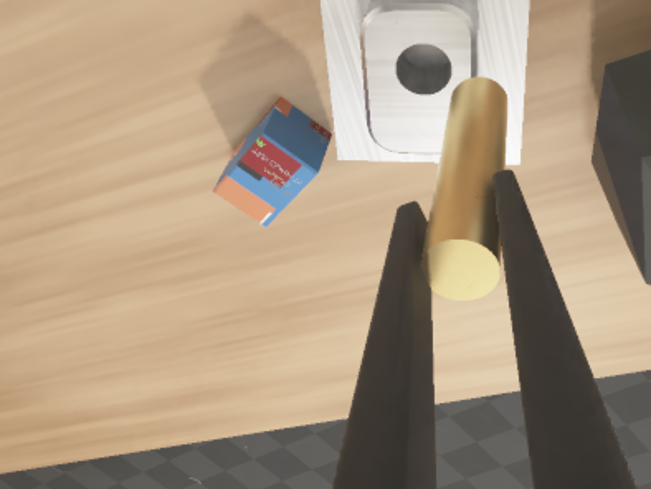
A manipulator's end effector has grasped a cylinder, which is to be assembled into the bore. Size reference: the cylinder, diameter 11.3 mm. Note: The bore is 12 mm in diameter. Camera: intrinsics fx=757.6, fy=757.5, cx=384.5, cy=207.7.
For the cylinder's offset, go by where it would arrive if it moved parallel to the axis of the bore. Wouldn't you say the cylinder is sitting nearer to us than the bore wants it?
Yes
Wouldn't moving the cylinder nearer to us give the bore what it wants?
No
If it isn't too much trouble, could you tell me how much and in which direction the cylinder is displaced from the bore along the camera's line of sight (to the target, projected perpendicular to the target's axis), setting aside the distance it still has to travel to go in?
1.3 mm toward the camera
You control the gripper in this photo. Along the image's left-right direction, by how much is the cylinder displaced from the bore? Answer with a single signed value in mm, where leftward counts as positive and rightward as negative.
-12.0 mm
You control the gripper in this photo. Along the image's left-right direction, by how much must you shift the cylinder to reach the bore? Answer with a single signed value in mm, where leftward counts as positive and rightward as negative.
+12.0 mm
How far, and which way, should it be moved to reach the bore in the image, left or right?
12.0 mm left
